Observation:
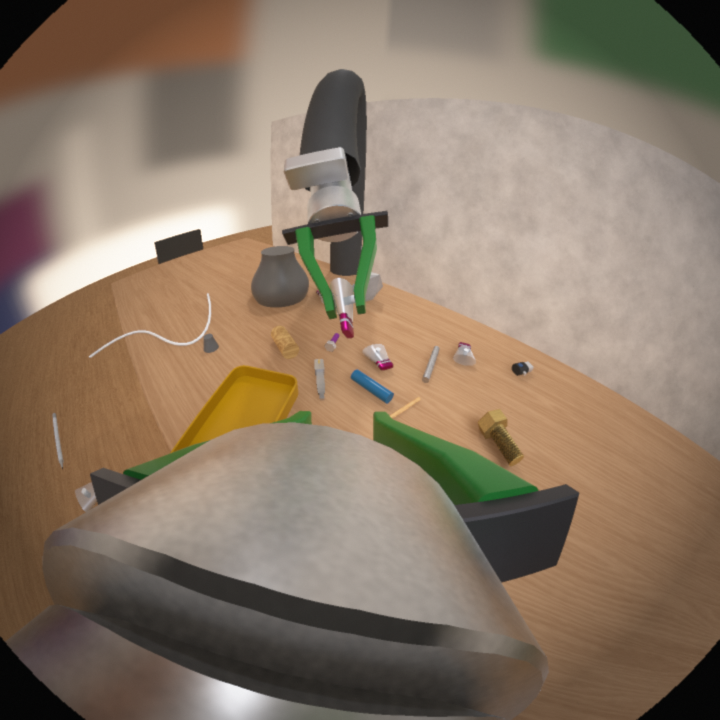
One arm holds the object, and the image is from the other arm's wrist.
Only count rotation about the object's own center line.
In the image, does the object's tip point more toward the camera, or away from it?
Toward
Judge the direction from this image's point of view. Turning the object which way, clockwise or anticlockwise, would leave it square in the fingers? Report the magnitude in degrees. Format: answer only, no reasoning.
Clockwise, 8°
